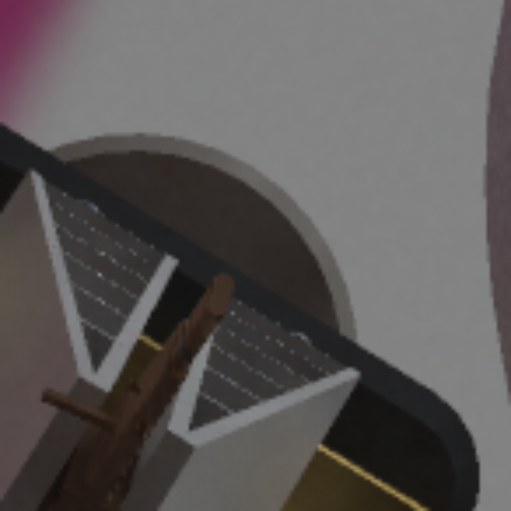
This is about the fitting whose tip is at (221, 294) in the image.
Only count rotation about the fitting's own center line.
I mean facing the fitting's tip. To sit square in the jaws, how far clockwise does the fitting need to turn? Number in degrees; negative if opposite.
9
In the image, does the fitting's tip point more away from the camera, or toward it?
toward
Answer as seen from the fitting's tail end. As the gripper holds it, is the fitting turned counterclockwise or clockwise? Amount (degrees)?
9 deg clockwise
